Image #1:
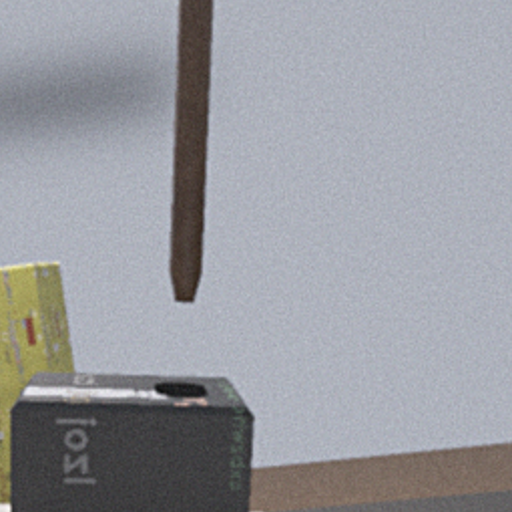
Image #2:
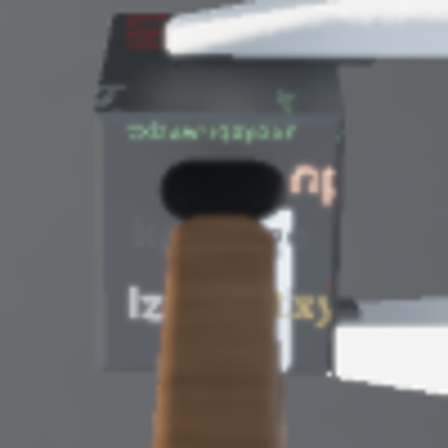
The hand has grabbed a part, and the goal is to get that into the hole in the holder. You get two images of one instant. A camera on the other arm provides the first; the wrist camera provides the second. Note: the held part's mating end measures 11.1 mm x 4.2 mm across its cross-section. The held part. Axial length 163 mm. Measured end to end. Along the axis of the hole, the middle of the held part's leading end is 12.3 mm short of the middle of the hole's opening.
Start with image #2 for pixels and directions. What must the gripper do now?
It's lined up and straight, so slide it straight in.
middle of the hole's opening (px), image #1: (180, 389)
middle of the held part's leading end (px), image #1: (184, 301)
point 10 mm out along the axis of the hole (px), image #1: (183, 318)
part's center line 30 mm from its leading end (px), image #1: (192, 73)
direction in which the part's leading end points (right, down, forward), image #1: [-0.03, 0.98, 0.19]
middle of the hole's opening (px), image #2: (223, 191)
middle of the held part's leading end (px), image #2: (222, 228)
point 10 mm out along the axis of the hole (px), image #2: (222, 221)
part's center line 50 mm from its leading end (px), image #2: (220, 424)
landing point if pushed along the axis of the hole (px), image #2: (223, 191)
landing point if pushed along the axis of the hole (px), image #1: (180, 389)
